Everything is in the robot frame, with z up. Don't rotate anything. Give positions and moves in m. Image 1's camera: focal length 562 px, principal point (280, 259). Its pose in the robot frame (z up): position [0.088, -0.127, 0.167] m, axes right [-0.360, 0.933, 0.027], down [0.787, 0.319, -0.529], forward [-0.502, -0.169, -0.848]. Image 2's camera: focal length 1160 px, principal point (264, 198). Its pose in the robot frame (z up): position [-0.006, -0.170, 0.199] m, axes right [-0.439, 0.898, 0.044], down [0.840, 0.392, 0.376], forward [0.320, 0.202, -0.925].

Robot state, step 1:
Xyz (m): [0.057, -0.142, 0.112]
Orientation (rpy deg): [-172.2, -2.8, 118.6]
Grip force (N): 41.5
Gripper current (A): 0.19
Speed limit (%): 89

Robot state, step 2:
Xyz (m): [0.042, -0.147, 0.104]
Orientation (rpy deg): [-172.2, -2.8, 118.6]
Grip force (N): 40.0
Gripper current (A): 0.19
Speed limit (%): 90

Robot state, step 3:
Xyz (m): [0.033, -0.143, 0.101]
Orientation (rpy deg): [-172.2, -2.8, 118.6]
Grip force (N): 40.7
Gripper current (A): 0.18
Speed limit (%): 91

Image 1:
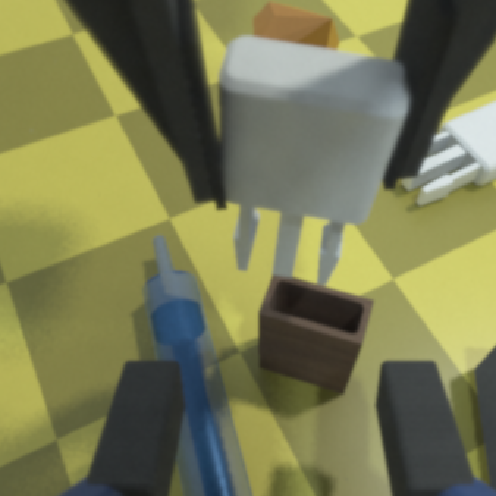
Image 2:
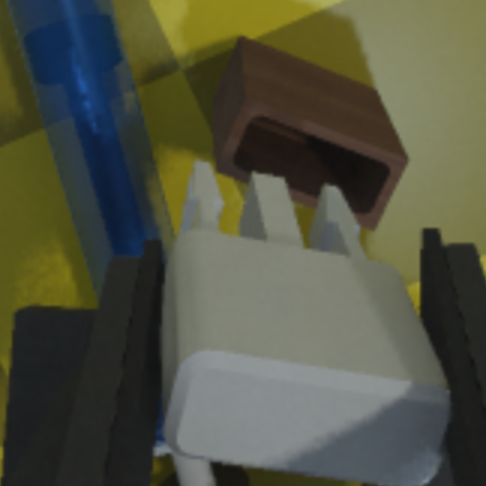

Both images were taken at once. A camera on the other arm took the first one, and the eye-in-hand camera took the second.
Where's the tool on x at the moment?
0.033 m
